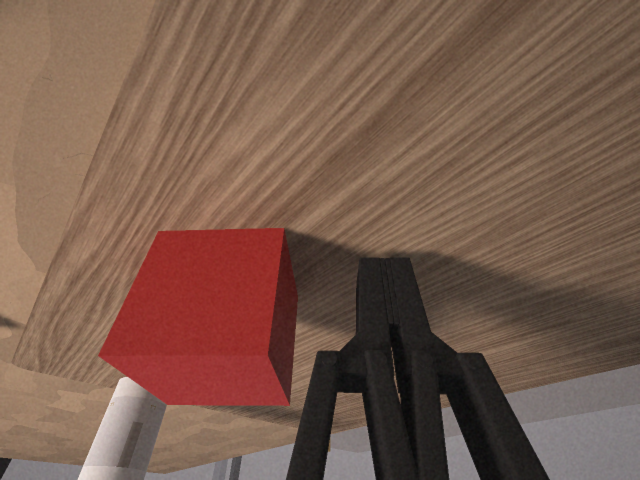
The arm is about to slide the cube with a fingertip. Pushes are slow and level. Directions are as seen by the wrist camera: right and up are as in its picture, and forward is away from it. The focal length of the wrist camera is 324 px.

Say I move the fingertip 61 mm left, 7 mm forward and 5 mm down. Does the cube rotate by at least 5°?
No
